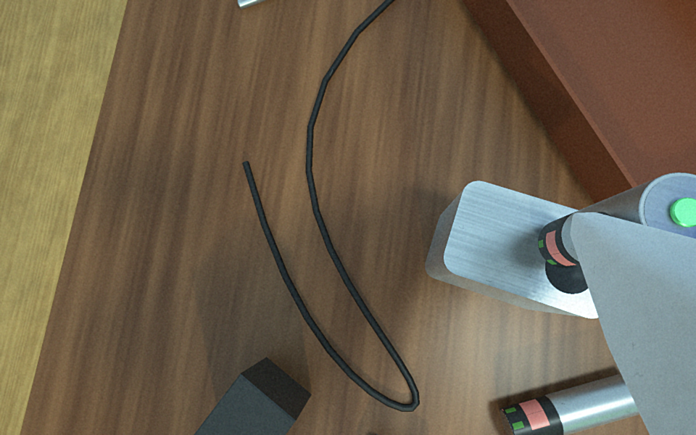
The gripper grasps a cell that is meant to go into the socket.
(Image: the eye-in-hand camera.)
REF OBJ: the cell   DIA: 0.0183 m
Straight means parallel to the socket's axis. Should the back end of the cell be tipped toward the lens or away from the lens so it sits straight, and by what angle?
Away from the lens, 3°
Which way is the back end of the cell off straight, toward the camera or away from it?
Toward the camera, by 3°.
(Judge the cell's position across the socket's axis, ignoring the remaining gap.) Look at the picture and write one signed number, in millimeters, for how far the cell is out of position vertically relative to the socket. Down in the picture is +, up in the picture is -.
-9.8 mm
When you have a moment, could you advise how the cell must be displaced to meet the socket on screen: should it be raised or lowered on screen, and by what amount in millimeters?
Lowered, 9.8 mm
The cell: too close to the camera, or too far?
Too close
